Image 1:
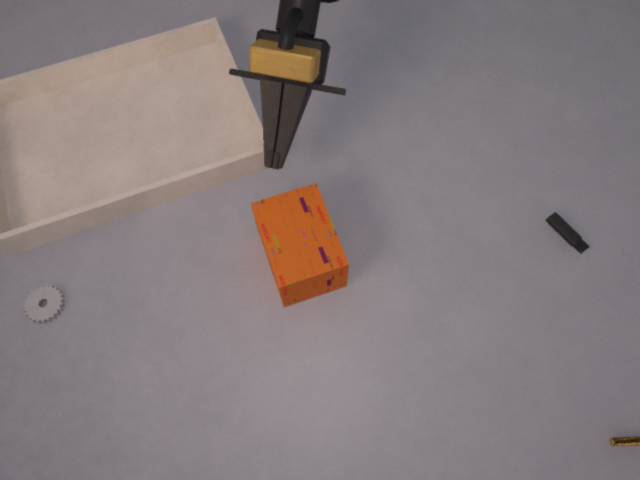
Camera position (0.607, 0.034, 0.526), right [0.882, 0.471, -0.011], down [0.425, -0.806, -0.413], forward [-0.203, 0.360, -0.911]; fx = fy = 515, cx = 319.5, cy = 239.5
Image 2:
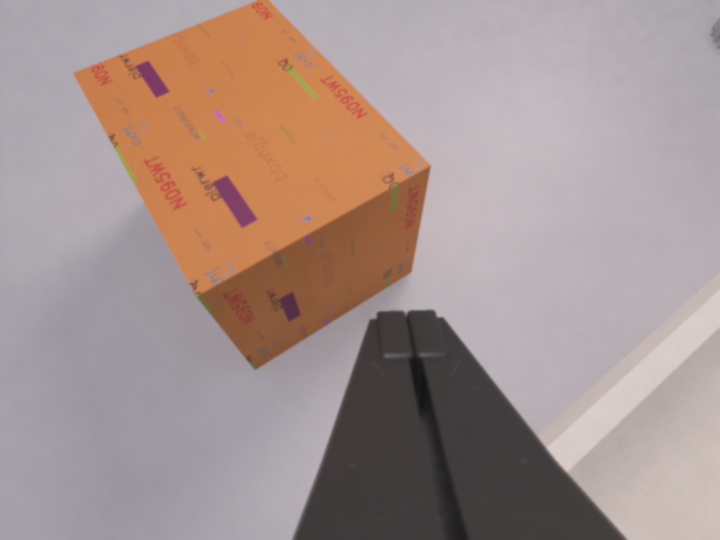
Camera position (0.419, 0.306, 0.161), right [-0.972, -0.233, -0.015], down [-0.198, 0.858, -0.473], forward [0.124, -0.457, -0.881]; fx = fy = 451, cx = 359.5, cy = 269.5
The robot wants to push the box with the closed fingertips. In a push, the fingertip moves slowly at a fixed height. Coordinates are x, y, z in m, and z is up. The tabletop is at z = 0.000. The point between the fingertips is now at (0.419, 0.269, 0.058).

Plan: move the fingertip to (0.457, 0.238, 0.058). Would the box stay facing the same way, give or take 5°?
Yes.
